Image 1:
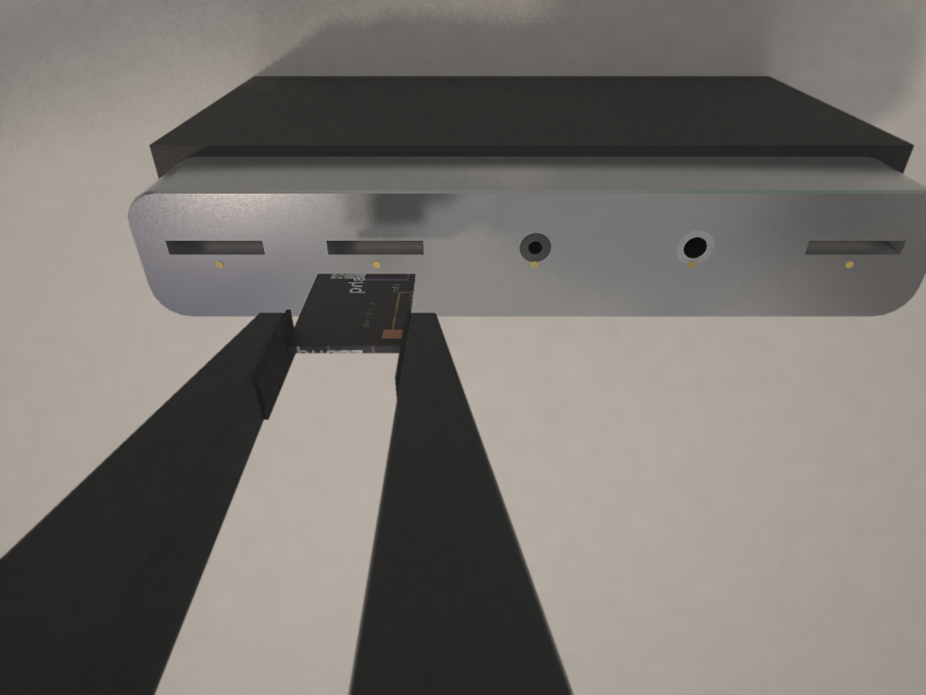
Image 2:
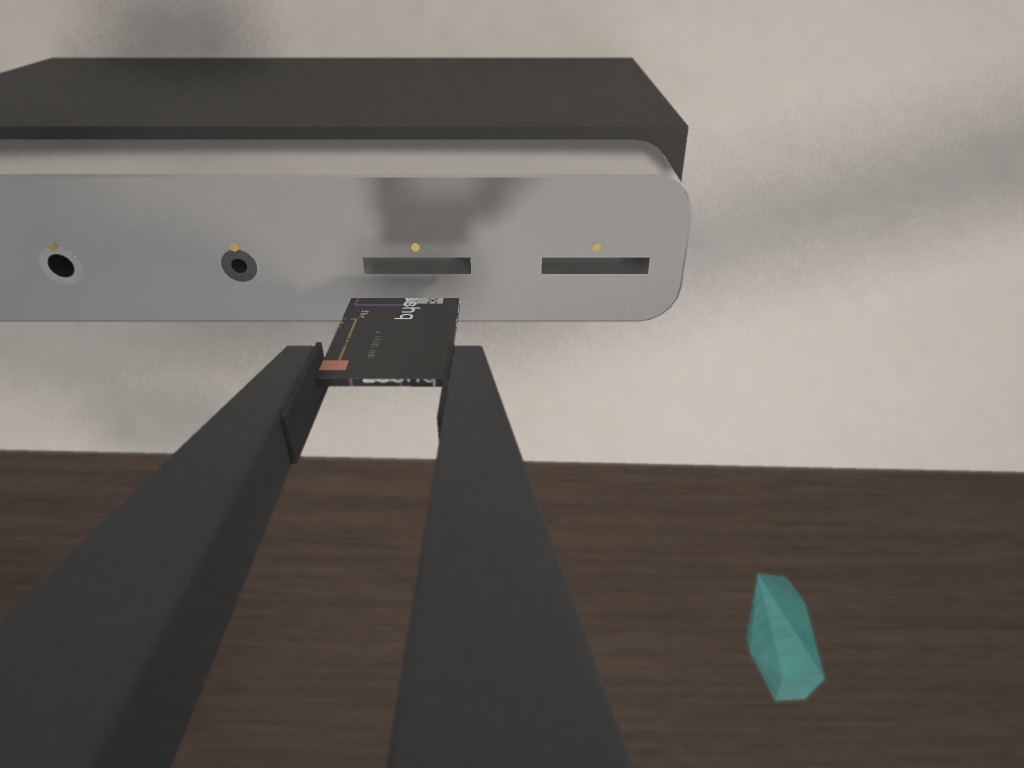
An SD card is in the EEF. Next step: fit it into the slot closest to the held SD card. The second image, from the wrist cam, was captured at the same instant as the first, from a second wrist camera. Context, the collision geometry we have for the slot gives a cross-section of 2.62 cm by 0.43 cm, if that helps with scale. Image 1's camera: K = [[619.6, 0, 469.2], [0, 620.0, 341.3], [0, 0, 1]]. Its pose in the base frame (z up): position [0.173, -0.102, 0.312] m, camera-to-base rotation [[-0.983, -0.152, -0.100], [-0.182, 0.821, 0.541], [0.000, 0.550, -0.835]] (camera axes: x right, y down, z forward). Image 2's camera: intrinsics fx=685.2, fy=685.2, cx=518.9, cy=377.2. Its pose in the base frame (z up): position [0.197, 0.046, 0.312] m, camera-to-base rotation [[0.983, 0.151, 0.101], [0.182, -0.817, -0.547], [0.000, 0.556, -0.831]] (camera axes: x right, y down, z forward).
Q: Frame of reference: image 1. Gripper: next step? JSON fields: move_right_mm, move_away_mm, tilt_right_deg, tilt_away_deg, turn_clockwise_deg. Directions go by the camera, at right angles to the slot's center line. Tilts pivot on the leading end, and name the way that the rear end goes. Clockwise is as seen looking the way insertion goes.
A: {"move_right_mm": -0.1, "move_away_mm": 0.5, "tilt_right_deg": 0, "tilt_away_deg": 0, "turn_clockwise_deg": 0}
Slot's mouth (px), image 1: x=375, y=247
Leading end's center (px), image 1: x=367, y=277
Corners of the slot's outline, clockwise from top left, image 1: x=326, y=240, x=423, y=240, x=423, y=254, x=328, y=254
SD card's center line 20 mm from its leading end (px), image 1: x=354, y=319
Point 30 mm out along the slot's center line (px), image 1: x=358, y=302
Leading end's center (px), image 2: x=406, y=301
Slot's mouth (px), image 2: x=417, y=265
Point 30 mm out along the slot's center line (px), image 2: x=399, y=326
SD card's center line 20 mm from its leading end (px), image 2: x=391, y=348
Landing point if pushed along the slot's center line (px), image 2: x=416, y=267
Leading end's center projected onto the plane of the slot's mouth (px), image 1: x=376, y=246
